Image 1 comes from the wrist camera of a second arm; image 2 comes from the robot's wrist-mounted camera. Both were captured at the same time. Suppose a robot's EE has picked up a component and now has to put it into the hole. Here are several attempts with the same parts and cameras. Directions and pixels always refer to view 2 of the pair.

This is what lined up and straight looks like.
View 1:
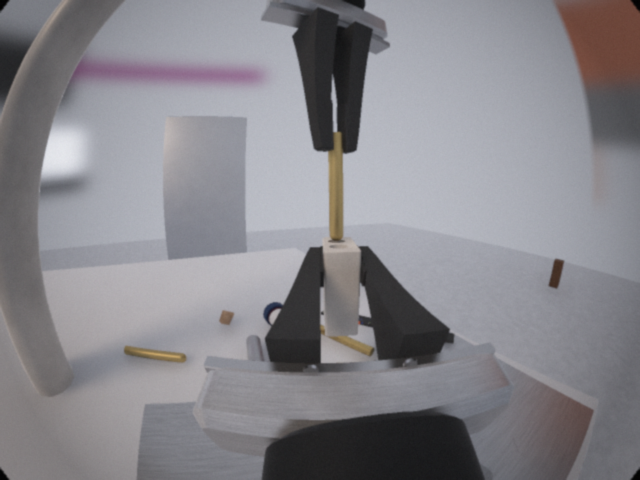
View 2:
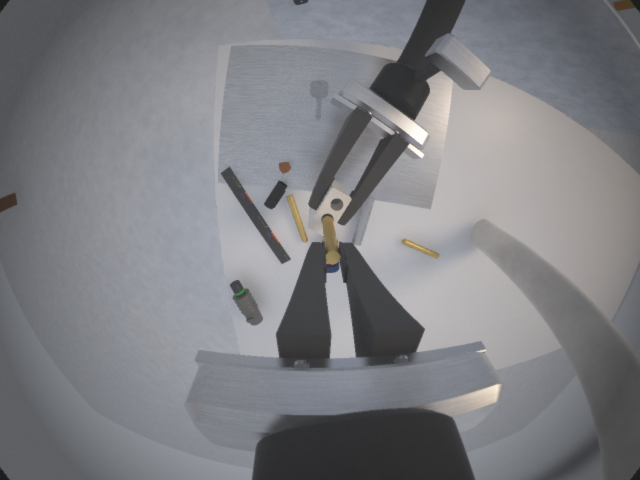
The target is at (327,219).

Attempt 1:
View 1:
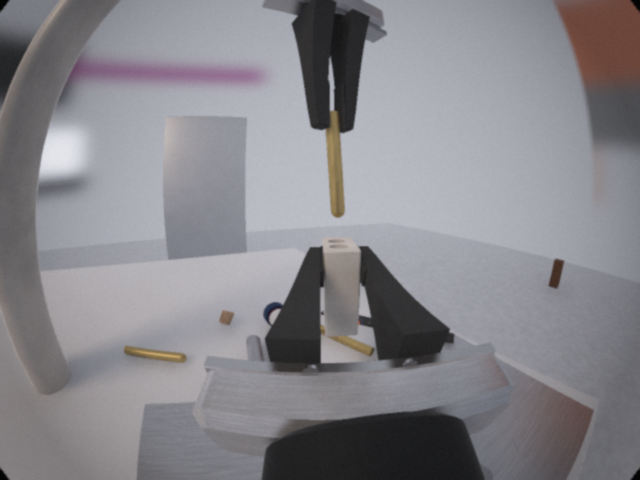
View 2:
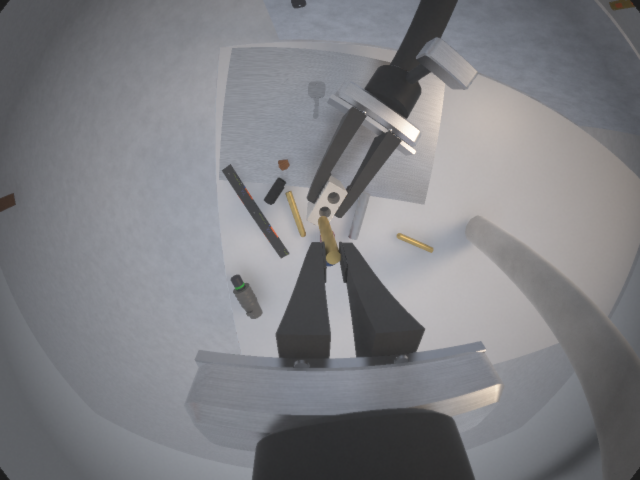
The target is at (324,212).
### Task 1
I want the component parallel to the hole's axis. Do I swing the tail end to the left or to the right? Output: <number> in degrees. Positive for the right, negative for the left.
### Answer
-3

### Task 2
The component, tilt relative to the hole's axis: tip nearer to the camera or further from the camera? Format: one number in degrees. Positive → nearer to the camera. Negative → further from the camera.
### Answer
1

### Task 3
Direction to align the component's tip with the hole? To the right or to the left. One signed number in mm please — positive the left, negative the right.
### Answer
-3
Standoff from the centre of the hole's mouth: 17 mm

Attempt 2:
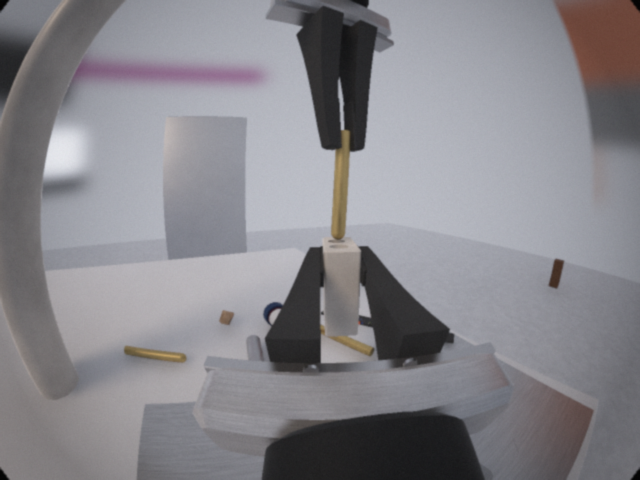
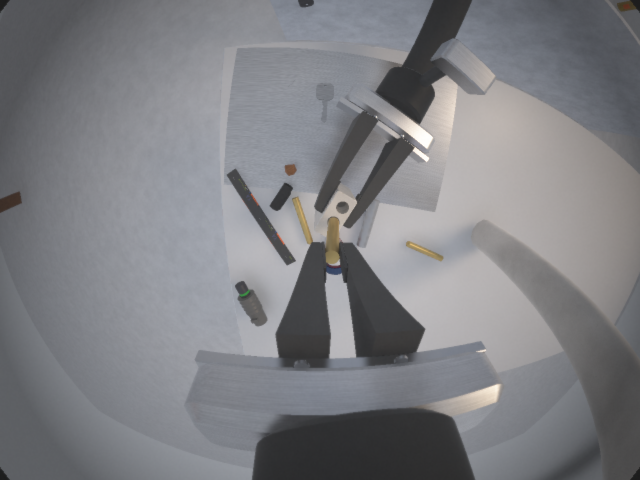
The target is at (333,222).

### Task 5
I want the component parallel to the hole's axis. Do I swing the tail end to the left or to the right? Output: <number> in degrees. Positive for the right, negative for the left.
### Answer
4

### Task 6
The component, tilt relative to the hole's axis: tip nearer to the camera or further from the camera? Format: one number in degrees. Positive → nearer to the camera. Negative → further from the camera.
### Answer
-2

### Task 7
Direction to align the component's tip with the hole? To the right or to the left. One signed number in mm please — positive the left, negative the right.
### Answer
1
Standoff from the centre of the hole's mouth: 2 mm

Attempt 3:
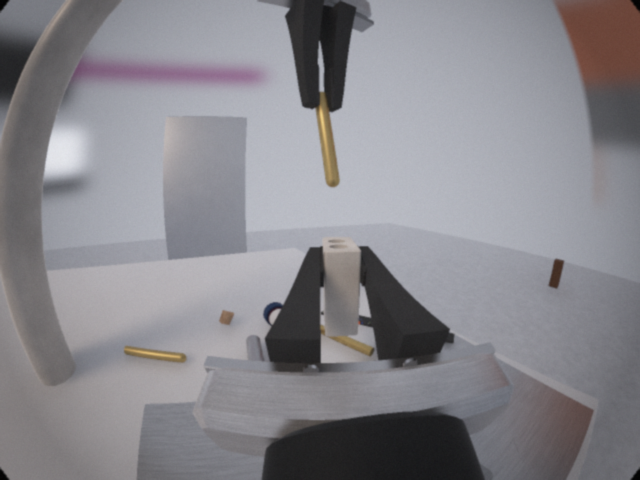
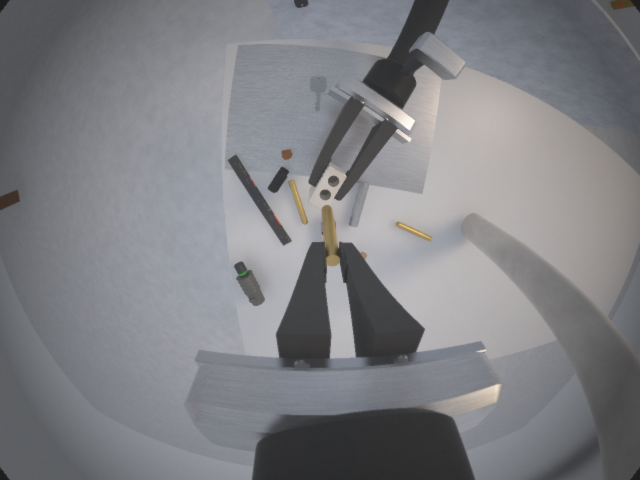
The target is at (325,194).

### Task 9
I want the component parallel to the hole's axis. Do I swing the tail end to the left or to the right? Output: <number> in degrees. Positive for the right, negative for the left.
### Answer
-1

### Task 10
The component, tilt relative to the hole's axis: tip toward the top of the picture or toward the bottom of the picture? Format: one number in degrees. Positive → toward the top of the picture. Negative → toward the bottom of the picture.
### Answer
11

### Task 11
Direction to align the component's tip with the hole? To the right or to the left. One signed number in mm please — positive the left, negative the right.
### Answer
0
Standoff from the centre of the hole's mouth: 39 mm

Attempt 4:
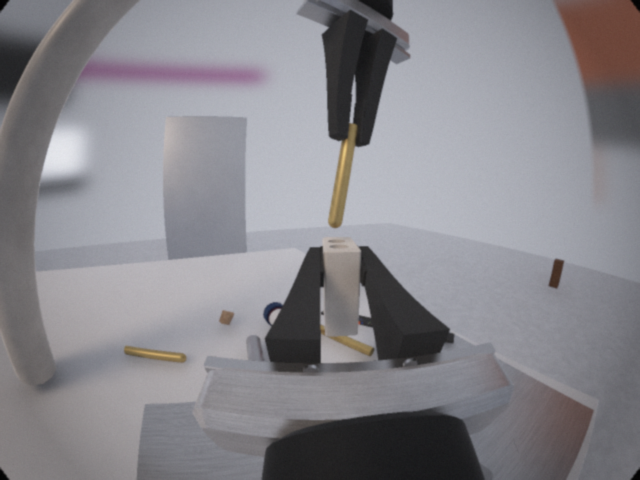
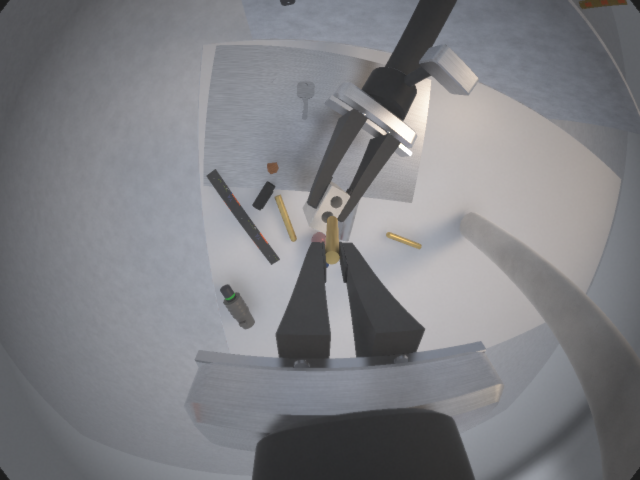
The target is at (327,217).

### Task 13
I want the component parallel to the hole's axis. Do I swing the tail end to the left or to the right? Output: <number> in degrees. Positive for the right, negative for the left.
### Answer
13

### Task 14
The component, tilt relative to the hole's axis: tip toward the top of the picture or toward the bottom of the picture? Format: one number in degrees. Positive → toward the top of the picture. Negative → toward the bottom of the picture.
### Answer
0

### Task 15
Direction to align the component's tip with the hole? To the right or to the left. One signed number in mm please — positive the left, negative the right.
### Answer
3
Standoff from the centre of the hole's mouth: 10 mm

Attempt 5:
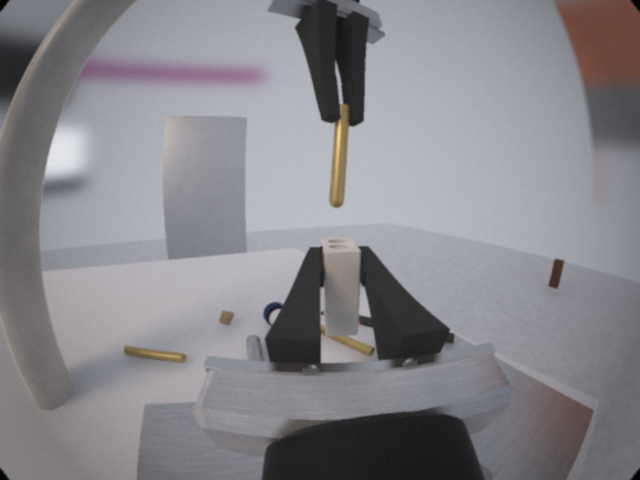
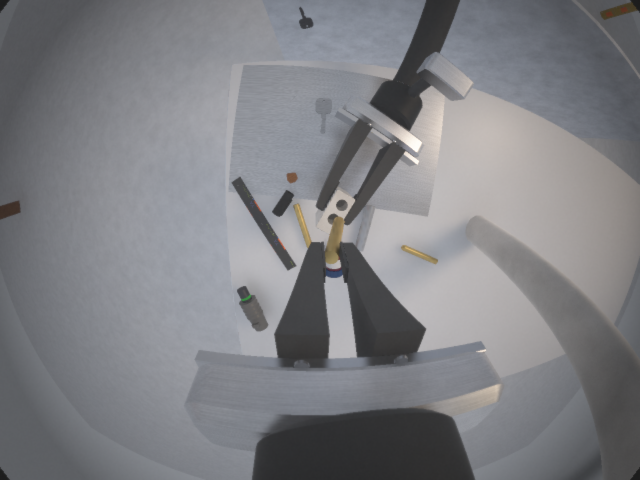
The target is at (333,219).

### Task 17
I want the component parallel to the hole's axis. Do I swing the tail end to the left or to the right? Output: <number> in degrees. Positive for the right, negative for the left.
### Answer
10

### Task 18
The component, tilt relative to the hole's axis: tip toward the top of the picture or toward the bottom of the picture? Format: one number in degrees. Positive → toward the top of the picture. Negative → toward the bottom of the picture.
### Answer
5

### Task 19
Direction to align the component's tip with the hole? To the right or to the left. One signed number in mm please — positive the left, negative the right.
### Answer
4
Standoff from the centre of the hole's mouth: 25 mm
